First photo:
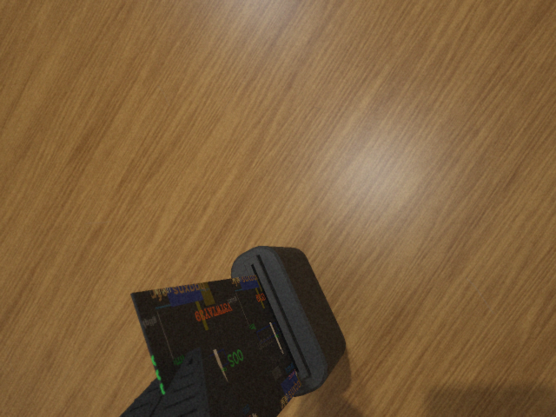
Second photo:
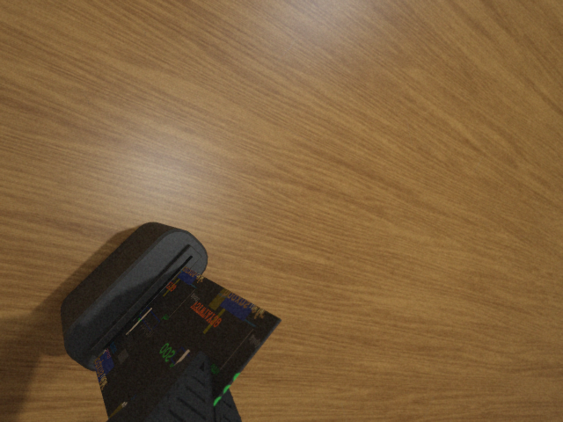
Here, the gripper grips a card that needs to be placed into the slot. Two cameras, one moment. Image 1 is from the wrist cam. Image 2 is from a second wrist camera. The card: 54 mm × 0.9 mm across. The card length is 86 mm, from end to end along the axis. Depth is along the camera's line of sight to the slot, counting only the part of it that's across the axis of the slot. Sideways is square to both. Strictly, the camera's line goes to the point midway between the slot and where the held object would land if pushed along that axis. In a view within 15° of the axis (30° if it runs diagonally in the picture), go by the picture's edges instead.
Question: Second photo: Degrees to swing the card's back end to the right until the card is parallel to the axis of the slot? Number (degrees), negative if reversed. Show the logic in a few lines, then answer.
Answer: Tip at (142, 311)
50 mm back along its center line: (174, 352)
If it were straight, that would be at (174, 352)
The difference has a component of 0.6 px to the left
At about 3.06 px/mm, that's 0.6 / 3.06 = 0.2 mm
Its back end leans asin(0.2 / 50) = 0° that way
Answer: 0
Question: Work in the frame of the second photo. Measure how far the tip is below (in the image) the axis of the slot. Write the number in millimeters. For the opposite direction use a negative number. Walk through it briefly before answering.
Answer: Tip at (142, 311), slot at (150, 300)
Gap along the axis ≈ 2.7 mm
Pushed straight in, it lands at (141, 310)
Its miss has a component of 8.7 px toward the bottom of the picture
Scale that way ≈ 2.16 px/mm
Offset = 8.7 / 2.16 = 4.0 mm
Answer: 4.0
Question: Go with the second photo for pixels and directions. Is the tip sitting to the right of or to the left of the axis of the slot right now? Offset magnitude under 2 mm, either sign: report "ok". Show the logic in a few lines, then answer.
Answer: Tip at (142, 311), slot at (150, 300)
Gap along the axis ≈ 2.7 mm
Pushed straight in, it lands at (141, 310)
Its miss has a component of 9.1 px to the left
Scale that way ≈ 2.31 px/mm
Offset = 9.1 / 2.31 = 3.9 mm
Answer: Left
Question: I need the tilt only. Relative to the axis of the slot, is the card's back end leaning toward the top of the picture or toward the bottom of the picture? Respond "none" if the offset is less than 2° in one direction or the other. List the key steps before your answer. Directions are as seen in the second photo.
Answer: Tip at (142, 311)
50 mm back along its center line: (174, 352)
If it were straight, that would be at (174, 352)
The difference has a component of 0.3 px toward the bottom of the picture
At about 2.93 px/mm, that's 0.3 / 2.93 = 0.1 mm
Its back end leans asin(0.1 / 50) = 0° that way
Answer: none
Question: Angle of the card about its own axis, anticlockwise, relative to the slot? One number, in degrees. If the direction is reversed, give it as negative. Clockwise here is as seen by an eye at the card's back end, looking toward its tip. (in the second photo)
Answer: -1
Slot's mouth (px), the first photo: (274, 316)
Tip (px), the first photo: (277, 328)
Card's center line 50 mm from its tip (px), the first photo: (228, 356)
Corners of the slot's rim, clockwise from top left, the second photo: (189, 256), (191, 258), (106, 349), (103, 347)
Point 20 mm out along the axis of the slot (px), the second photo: (161, 312)
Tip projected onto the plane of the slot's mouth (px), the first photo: (279, 327)
